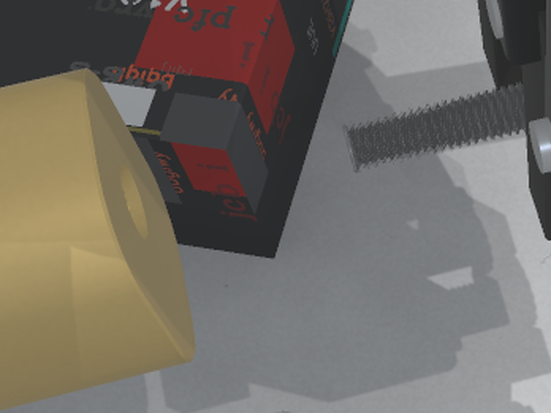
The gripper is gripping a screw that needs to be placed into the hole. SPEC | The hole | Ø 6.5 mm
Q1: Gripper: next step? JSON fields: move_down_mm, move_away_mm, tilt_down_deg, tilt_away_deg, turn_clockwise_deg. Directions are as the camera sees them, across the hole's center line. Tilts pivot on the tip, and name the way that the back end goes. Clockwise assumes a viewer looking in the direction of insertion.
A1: {"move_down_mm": -0.1, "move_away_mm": -0.1, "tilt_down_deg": 0, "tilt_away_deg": 0, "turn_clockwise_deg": 0}
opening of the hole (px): [133, 200]
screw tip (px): [348, 149]
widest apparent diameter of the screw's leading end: 51 px
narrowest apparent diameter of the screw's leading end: 1 px
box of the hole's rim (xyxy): [123, 172, 143, 228]
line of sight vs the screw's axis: 89°

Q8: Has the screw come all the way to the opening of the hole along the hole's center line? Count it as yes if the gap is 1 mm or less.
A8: no
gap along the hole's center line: 24.7 mm
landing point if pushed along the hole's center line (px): [134, 201]
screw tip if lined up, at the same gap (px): [348, 148]
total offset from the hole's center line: 0.2 mm
